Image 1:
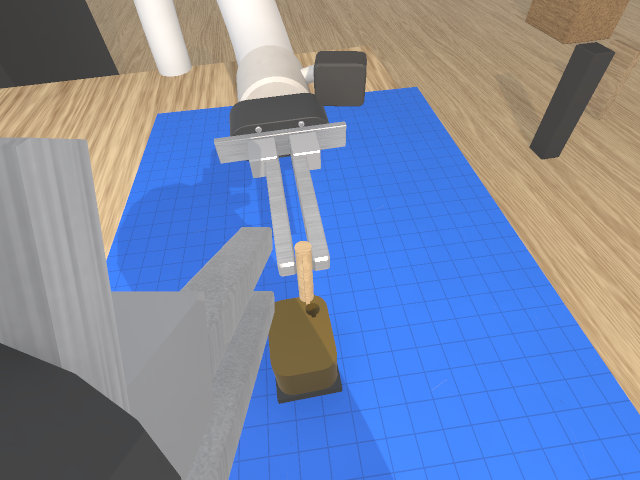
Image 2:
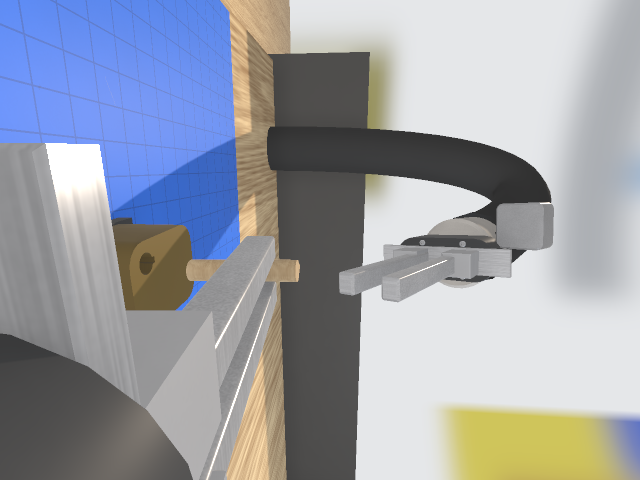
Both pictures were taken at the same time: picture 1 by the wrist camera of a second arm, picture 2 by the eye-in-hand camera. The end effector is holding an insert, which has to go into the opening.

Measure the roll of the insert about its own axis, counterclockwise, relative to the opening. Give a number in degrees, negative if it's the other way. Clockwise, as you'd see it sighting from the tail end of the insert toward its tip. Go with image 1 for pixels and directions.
0.0
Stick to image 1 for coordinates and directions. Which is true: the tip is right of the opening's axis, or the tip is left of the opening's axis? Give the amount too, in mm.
Left, 3 mm
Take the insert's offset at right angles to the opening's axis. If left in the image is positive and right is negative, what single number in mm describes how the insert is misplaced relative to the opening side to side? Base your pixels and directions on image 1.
+3 mm
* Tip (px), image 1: (306, 296)
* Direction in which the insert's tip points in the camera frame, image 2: [-0.99, 0.00, 0.11]
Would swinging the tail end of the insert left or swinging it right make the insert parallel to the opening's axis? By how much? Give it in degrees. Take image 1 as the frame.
Left, 1.8 deg
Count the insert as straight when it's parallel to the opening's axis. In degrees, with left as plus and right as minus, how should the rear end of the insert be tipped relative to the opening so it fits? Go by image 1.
+1.8°
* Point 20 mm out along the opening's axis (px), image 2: (188, 264)
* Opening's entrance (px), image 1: (312, 309)
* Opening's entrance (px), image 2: (146, 263)
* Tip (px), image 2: (191, 270)
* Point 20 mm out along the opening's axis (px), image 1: (310, 294)
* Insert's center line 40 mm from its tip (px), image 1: (303, 257)
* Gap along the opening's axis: 21 mm
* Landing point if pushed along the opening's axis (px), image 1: (308, 311)
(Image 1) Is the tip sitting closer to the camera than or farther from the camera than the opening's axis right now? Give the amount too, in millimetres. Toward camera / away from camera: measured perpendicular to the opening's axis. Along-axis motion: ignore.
Closer, 2 mm
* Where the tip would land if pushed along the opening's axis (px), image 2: (149, 269)
